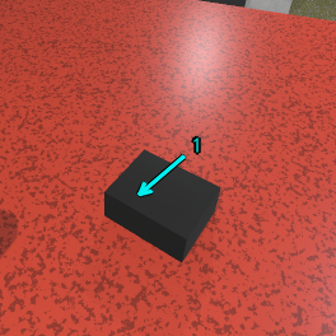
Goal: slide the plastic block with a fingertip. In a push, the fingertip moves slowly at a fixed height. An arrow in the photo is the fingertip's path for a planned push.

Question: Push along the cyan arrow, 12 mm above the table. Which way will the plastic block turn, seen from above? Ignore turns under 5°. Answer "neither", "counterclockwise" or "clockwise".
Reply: counterclockwise
